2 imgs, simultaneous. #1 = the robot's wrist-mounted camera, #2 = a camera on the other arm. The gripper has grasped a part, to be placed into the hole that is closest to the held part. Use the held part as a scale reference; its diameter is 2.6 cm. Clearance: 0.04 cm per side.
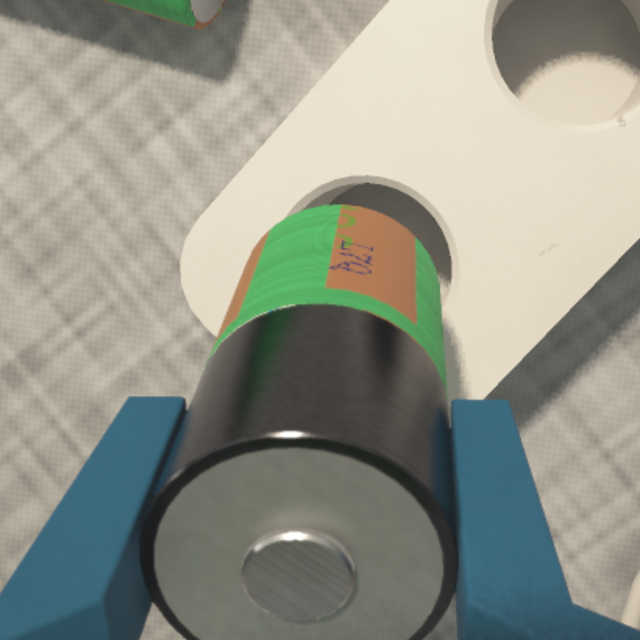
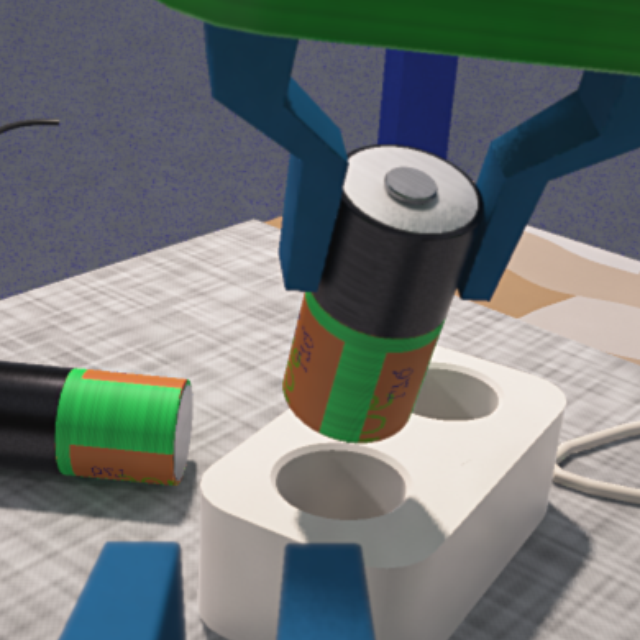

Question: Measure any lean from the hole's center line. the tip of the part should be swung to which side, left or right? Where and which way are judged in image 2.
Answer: right

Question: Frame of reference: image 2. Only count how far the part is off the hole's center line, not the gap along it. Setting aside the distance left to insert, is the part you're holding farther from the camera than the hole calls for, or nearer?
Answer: Nearer

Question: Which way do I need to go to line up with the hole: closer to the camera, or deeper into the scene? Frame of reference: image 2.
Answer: Deeper into the scene.

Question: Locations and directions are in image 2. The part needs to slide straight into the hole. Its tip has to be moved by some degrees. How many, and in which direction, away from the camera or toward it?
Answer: 16.5 degrees, toward the camera.
